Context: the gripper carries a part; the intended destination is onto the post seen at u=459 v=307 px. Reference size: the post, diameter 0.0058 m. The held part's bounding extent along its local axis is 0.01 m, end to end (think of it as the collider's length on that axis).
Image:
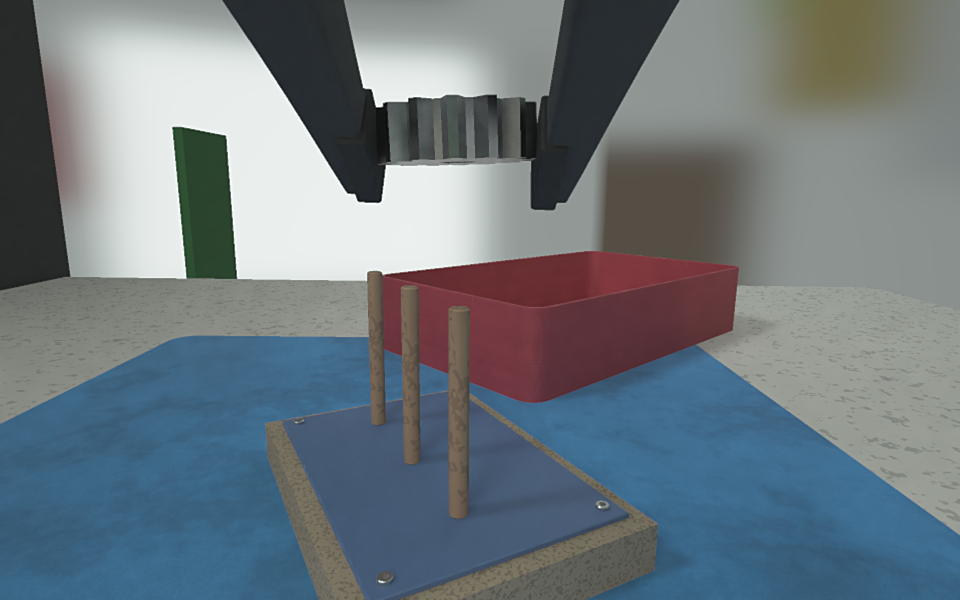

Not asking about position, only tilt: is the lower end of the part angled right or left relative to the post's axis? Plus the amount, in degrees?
2 degrees right
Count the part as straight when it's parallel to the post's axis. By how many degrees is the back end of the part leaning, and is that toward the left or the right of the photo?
2°, toward the left.
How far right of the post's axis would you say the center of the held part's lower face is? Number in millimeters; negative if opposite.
-0.3
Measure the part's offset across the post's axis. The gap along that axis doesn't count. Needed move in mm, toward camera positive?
-37.2 mm
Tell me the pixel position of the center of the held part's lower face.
(458, 162)
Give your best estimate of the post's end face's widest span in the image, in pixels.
17
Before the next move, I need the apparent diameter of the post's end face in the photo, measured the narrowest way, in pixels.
4
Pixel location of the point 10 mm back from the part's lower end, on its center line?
(456, 107)
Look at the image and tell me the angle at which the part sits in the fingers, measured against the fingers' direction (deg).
57
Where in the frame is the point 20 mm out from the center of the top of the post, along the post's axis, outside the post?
(459, 233)
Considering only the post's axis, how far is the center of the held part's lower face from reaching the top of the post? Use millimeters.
36.5 mm
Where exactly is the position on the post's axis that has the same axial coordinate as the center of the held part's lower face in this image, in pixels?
(459, 168)
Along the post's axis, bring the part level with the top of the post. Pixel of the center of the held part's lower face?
(457, 345)
